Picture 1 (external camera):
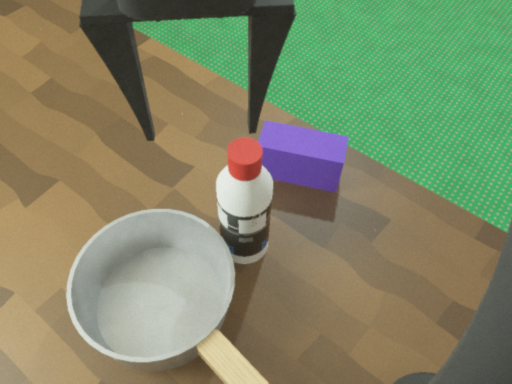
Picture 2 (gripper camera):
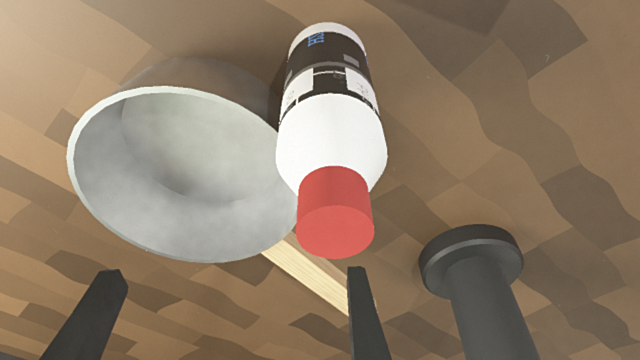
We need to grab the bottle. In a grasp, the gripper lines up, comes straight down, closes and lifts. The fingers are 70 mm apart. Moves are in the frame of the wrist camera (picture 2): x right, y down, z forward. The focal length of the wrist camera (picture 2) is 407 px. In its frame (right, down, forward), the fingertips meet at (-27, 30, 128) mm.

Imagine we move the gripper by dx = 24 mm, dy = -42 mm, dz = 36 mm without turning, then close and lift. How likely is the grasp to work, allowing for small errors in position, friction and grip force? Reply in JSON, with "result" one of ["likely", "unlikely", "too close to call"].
{"result": "too close to call"}

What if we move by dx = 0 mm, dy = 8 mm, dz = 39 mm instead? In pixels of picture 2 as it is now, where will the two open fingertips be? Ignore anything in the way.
(169, 275) and (340, 273)

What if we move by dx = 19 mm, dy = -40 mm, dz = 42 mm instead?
(217, 158) and (385, 156)

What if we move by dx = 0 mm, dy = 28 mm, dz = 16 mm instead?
(146, 346) and (343, 344)

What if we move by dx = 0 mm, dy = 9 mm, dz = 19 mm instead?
(149, 288) and (343, 286)
